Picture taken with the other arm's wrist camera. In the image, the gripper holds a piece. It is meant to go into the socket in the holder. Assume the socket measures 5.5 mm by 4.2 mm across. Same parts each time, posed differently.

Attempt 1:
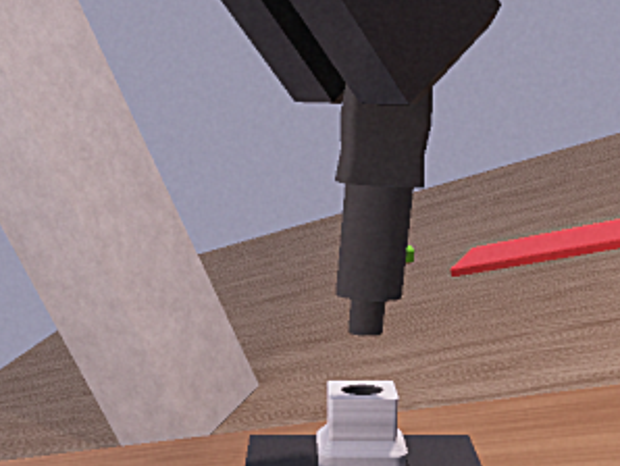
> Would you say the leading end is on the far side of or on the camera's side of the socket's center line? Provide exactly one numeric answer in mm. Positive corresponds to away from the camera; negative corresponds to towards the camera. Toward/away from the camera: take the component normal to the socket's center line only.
-1
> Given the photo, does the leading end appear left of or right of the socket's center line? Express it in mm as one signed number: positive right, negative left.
0
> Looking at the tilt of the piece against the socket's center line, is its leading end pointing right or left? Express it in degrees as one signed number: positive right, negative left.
-4
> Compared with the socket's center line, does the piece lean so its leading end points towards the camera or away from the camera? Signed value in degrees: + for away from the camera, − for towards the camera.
-1
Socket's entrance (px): (362, 389)
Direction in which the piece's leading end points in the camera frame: [-0.08, 0.95, 0.29]
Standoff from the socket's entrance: 9 mm

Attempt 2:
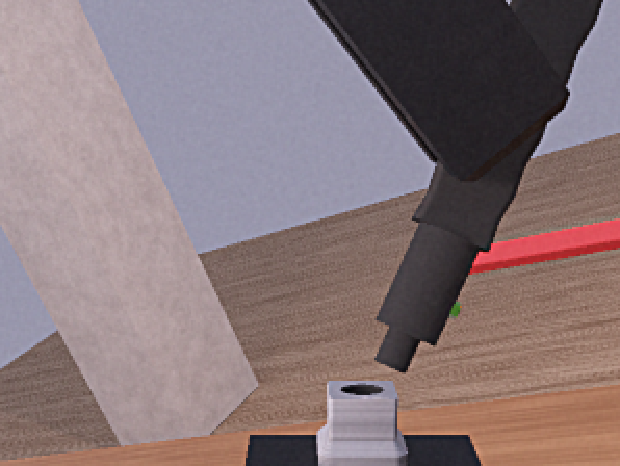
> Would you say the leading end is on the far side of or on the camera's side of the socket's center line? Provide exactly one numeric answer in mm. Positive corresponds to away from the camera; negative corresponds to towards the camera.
0
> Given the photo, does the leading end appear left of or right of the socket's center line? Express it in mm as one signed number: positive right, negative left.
4
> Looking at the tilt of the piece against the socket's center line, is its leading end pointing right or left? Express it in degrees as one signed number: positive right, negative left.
-23
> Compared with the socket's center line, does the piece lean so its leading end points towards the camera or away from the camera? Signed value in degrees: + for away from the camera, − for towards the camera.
-14
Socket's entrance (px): (362, 389)
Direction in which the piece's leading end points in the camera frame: [-0.41, 0.91, 0.10]
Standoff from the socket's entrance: 3 mm

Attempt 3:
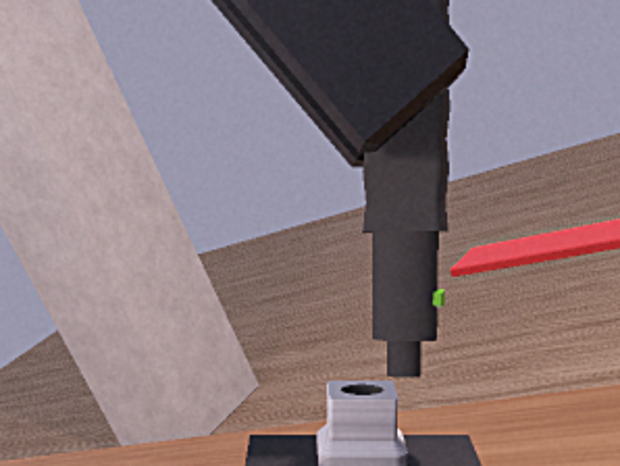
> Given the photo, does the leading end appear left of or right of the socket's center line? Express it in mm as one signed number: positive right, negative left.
6
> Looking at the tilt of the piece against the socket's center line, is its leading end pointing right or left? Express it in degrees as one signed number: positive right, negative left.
1
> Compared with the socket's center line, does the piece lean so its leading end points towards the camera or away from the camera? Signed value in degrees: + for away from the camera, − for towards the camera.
-11
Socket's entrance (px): (362, 389)
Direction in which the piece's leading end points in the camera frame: [0.01, 0.99, 0.13]
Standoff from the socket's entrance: 2 mm

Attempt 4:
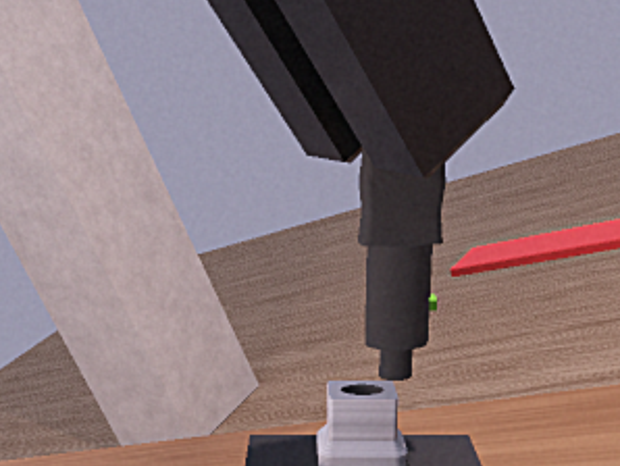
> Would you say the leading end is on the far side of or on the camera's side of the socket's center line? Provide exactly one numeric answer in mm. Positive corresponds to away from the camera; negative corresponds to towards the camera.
6
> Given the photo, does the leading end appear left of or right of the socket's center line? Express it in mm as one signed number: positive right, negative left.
5
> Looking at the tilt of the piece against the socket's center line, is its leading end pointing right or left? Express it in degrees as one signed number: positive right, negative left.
0
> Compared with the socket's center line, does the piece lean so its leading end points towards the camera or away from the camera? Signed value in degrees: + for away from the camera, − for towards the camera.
3
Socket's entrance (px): (362, 389)
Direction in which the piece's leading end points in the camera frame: [0.00, 0.93, 0.36]
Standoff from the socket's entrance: 0 mm

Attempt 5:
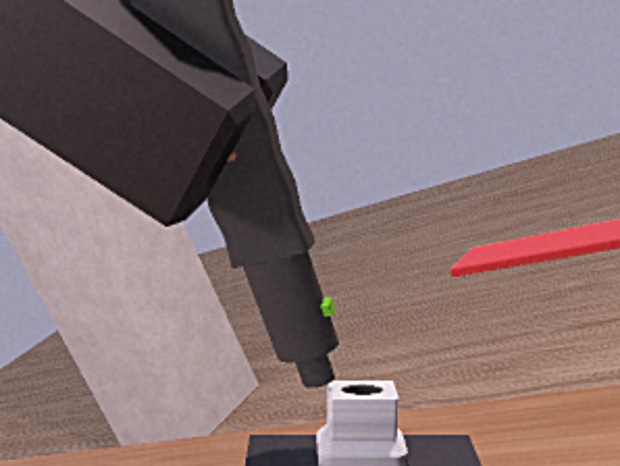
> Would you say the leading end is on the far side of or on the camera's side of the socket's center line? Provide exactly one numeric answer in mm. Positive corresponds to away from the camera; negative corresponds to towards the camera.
1
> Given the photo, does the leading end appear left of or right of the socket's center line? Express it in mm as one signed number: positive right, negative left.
-6
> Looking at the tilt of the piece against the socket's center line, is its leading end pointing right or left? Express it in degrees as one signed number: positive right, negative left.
18
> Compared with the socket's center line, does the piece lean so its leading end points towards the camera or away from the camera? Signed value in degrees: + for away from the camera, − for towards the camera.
9
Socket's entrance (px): (362, 389)
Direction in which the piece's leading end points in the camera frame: [0.31, 0.85, 0.43]
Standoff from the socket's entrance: 1 mm

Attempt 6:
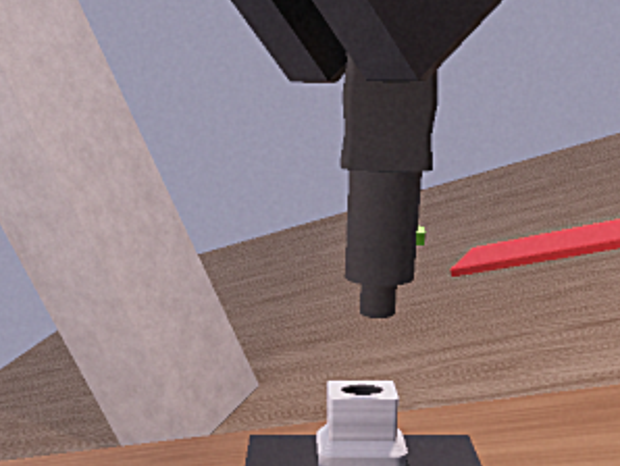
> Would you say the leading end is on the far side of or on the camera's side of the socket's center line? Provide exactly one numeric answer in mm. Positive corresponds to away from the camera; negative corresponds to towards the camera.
-1
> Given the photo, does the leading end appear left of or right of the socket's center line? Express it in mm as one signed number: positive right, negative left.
2
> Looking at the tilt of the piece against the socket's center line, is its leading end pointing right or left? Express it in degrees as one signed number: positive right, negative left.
-2
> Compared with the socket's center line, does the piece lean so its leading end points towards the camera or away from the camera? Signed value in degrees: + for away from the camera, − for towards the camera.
9
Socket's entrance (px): (362, 389)
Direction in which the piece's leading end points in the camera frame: [-0.02, 0.89, 0.45]
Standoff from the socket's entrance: 11 mm

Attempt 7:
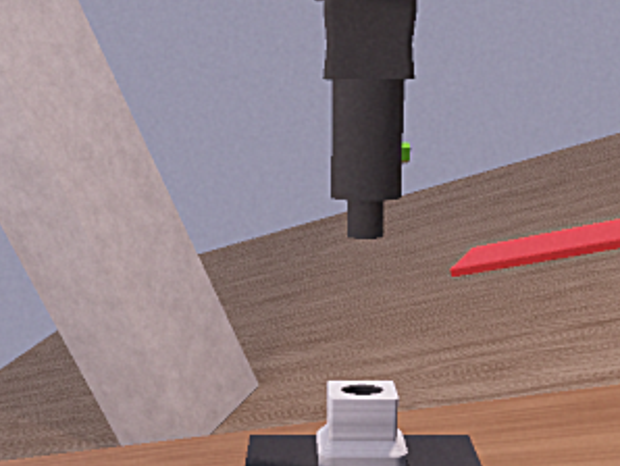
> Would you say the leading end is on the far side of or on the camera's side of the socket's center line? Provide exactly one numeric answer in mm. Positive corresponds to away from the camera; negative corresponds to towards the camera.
0
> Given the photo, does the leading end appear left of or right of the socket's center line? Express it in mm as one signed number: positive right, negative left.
0
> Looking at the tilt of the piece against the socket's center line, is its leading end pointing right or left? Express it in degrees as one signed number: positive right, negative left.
0
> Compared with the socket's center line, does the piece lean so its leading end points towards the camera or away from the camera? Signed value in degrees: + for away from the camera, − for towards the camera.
0
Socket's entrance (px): (362, 389)
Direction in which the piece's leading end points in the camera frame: [0.00, 0.95, 0.31]
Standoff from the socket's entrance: 21 mm

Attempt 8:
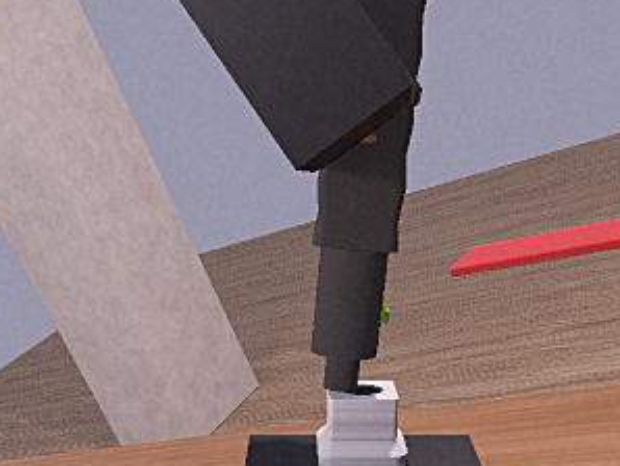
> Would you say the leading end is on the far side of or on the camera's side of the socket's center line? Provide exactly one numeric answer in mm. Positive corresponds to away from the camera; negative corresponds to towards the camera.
-1
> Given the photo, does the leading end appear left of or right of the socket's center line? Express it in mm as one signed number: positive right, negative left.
-3
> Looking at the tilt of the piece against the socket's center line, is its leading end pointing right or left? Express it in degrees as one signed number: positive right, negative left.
-5
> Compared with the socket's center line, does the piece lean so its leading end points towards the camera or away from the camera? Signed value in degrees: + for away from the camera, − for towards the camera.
-1
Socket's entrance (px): (362, 389)
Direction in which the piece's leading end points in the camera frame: [-0.09, 0.95, 0.31]
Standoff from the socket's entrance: 0 mm
